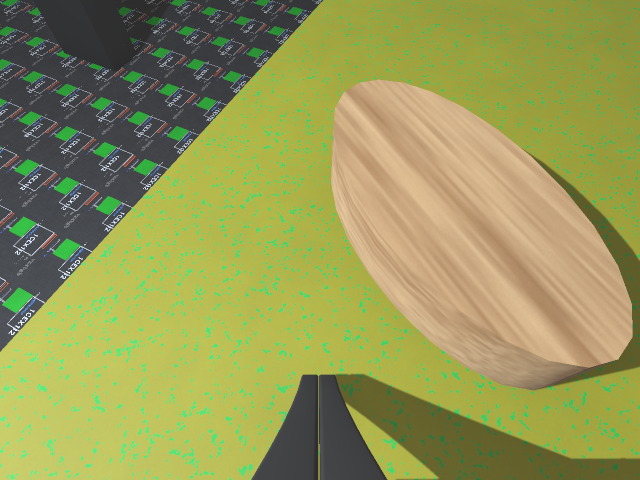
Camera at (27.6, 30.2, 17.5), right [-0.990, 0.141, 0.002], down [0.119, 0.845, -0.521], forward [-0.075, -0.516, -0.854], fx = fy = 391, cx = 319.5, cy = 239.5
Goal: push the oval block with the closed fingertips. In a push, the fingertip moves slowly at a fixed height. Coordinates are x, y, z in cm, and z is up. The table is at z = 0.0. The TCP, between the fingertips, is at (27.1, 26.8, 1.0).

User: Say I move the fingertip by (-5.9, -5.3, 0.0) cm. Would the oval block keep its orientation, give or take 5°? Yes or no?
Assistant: Yes

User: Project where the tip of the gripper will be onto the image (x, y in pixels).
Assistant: (423, 251)

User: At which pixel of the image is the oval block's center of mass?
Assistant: (446, 216)

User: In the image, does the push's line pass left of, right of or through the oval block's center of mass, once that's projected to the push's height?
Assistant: Through it

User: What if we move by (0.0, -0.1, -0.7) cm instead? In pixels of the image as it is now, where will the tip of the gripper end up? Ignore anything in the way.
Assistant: (318, 382)

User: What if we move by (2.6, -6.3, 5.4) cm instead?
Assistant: (224, 182)
